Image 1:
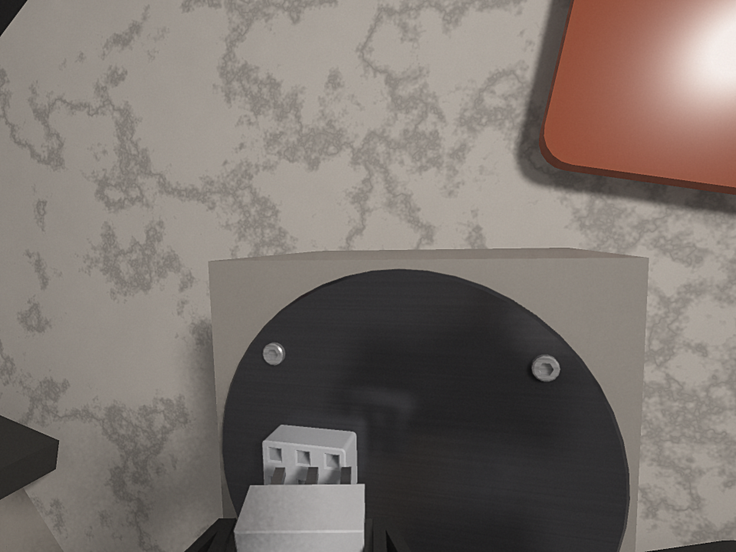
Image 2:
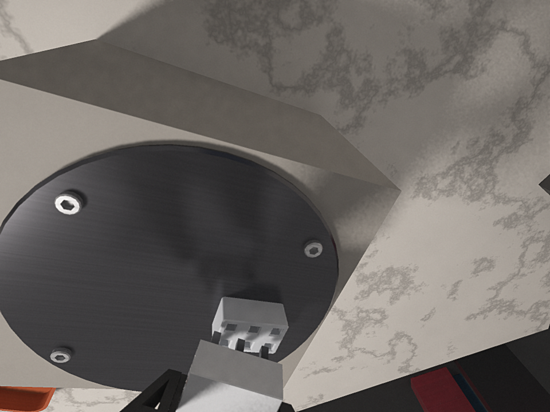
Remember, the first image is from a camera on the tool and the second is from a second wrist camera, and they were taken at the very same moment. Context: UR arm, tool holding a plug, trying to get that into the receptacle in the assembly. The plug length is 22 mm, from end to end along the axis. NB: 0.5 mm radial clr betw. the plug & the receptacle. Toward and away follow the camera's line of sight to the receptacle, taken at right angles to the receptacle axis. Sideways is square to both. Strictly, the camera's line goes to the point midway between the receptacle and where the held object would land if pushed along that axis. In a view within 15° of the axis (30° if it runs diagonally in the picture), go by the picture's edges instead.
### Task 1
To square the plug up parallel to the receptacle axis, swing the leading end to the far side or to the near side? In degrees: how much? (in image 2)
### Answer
near side, 15°

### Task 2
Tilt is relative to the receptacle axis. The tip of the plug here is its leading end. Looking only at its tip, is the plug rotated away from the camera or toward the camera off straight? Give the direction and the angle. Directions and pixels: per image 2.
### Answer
Away from the camera, 15°

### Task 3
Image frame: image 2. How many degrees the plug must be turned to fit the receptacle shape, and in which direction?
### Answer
2° counterclockwise

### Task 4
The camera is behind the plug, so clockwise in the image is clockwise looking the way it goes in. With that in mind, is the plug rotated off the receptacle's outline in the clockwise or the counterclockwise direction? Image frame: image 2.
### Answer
It's rotated off in the clockwise direction.

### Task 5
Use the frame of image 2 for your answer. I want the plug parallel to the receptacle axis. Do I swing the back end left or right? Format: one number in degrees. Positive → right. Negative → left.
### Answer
+9

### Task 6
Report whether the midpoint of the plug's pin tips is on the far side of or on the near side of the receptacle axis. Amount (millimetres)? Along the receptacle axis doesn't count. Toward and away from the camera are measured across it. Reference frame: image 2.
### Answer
near side, 1.3 mm

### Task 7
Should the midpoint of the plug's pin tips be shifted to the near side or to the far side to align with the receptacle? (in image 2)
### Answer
far side

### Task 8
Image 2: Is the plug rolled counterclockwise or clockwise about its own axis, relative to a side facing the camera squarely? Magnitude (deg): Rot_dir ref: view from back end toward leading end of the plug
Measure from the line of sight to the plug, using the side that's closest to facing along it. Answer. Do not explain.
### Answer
clockwise, 11°

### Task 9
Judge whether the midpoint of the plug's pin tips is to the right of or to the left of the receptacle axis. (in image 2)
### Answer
left

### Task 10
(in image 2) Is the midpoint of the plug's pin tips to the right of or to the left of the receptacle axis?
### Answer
left
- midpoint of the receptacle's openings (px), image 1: (303, 473)
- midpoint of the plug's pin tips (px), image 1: (314, 484)
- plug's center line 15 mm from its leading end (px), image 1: (305, 537)
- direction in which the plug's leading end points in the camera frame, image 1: [0.00, -0.29, 0.96]
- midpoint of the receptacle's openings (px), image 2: (250, 338)
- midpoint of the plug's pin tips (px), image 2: (236, 351)
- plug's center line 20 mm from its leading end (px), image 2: (227, 405)
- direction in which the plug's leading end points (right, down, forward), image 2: [0.00, -0.29, 0.96]
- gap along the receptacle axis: 5.1 mm
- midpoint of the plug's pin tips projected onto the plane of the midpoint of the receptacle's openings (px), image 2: (235, 338)
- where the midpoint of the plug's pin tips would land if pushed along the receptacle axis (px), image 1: (321, 473)
